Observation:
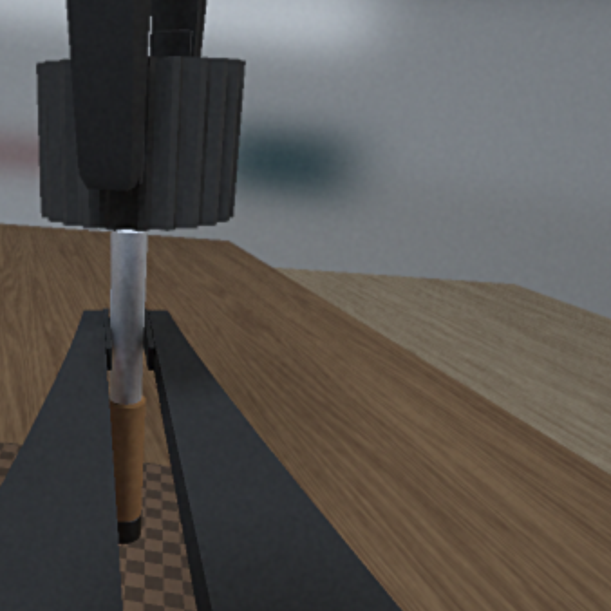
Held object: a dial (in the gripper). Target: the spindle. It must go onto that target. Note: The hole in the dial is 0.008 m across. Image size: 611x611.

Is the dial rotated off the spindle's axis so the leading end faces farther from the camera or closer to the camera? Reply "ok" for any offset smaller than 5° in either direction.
ok

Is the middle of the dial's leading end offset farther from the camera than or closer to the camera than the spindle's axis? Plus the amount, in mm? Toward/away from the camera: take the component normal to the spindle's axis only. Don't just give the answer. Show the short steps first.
Leading end at (136, 212), spindle at (129, 229)
Gap along the axis ≈ 11.2 mm
Pushed straight on, it lands at (133, 289)
Its miss has a component of 57.9 px closer to the camera
Scale that way ≈ 1.28 px/mm
Offset = 57.9 / 1.28 = 45.2 mm
=> 45.2 mm closer

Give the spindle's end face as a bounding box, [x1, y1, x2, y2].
[111, 225, 147, 232]

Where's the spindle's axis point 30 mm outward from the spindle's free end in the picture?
(133, 78)
